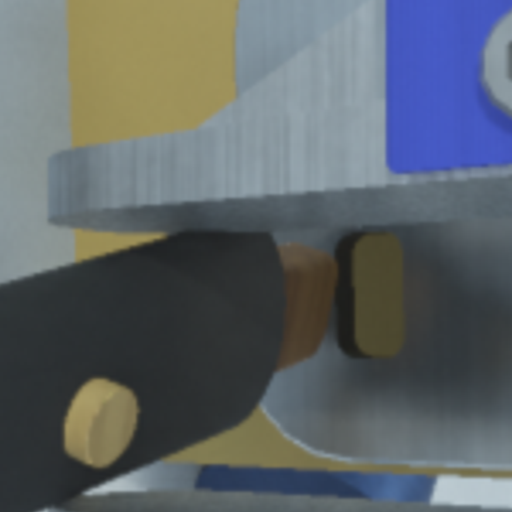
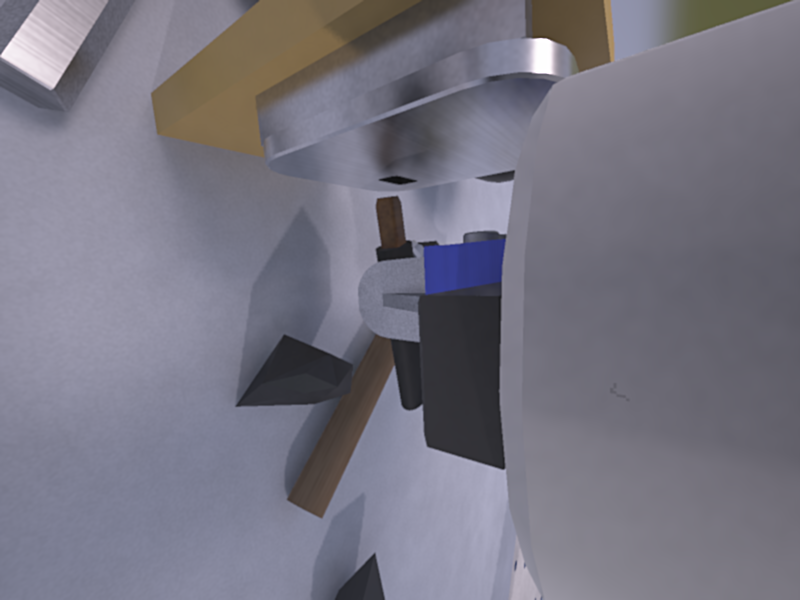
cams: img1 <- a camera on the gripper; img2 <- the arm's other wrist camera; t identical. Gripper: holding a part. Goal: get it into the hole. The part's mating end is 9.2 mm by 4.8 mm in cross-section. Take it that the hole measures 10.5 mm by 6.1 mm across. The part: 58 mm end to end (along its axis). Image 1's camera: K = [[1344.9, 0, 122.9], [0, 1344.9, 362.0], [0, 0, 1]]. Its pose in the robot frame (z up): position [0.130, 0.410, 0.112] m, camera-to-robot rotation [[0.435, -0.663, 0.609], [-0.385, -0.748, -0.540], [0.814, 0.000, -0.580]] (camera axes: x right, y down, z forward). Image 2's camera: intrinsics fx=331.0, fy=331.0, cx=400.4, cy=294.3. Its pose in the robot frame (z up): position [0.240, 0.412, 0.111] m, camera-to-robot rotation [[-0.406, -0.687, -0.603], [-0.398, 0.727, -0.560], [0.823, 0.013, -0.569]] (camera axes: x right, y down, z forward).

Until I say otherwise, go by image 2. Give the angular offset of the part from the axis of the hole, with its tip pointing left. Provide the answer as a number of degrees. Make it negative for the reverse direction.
4

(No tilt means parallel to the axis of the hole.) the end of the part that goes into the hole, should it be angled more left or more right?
right

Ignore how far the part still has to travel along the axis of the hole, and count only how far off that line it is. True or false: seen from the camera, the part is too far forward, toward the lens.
False

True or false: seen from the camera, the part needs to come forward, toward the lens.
True

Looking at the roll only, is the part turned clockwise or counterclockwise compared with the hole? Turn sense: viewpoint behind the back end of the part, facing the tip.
Clockwise

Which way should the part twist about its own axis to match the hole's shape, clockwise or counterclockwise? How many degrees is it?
Counterclockwise, 19°

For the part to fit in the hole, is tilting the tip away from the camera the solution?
Yes

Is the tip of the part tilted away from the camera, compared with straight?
No

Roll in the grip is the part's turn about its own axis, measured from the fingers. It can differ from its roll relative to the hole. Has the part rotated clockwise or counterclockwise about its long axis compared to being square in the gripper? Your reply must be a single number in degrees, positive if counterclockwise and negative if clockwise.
-20

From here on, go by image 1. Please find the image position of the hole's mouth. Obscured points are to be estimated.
(368, 295)

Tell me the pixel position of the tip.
(311, 296)

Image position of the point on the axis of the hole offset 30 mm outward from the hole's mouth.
(168, 302)

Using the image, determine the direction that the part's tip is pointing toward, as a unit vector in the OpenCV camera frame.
[0.60, -0.22, 0.77]

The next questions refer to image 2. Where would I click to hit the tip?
(387, 196)

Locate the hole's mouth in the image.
(398, 180)

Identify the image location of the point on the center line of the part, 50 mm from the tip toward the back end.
(411, 372)

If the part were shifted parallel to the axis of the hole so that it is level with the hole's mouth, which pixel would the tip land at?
(386, 183)

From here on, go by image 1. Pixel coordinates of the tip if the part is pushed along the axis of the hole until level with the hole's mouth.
(329, 296)

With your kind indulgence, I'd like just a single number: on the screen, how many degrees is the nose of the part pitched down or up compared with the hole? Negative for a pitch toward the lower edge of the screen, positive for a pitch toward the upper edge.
+9°

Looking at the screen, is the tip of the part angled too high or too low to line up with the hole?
Too high
